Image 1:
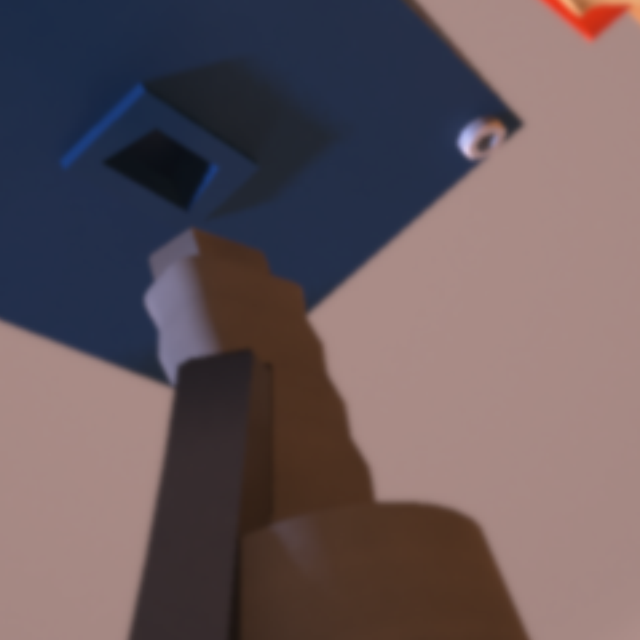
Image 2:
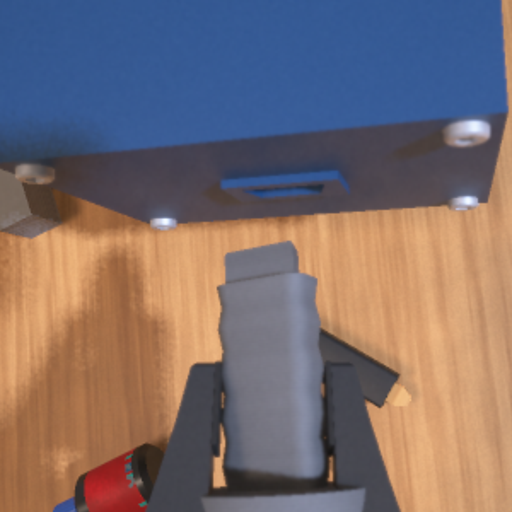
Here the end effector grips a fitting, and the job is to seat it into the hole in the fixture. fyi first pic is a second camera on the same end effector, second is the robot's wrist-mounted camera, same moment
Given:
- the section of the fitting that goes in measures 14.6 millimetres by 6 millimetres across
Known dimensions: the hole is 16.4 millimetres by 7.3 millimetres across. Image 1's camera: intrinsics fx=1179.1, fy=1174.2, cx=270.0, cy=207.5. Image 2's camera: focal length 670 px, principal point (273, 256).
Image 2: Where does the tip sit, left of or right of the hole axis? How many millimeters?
Left, 4 mm
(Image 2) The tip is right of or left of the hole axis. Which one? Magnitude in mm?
Left, 4 mm
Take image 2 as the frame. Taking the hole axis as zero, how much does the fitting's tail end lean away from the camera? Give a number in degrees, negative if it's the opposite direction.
-8
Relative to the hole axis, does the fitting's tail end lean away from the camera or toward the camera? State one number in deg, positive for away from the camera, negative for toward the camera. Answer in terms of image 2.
-8
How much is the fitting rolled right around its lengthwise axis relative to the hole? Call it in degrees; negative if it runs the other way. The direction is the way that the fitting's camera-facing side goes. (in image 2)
-13
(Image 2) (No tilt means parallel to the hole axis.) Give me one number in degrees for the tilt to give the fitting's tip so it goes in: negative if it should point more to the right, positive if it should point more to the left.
-2°
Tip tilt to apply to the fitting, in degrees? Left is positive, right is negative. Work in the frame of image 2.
-2°
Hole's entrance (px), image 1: (166, 168)
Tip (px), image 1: (212, 254)
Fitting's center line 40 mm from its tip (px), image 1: (311, 562)
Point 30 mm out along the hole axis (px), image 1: (266, 351)
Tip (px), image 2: (265, 250)
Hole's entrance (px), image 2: (286, 191)
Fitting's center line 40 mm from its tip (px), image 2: (276, 468)
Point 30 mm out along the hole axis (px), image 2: (290, 347)
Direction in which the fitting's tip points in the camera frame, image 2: [-0.05, -0.96, 0.26]
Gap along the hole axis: 11 mm
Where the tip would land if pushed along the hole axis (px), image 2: (264, 191)
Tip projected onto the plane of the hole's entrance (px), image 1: (177, 191)
